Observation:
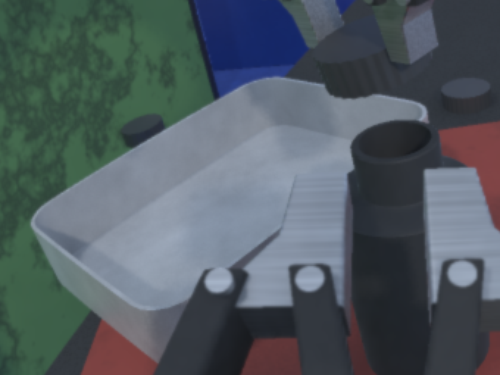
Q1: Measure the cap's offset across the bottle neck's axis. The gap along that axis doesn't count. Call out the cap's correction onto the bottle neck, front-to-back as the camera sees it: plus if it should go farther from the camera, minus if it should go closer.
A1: -1.9 mm

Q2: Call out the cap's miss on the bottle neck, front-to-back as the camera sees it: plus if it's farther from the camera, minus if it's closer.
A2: +1.9 mm

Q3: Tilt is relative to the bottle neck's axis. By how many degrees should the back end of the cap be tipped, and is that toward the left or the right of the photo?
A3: 10°, toward the right.

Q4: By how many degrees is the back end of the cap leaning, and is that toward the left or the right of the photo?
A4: 10°, toward the left.

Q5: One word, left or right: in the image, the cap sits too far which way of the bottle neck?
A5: left

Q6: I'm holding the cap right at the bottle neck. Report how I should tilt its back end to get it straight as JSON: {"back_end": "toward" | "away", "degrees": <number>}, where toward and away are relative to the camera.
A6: {"back_end": "away", "degrees": 2}

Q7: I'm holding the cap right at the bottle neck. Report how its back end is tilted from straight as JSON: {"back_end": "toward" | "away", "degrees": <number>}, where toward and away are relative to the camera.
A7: {"back_end": "toward", "degrees": 2}
